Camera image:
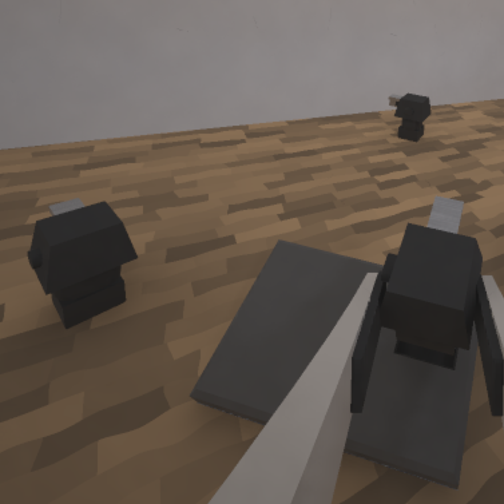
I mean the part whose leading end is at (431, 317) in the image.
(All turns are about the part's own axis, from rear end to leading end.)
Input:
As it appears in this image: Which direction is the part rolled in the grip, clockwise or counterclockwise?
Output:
Clockwise
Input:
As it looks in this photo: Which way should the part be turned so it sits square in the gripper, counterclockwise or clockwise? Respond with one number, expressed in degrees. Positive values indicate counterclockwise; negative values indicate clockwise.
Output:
13
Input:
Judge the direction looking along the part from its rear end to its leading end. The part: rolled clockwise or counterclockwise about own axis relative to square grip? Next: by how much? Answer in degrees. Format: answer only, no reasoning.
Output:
13° clockwise
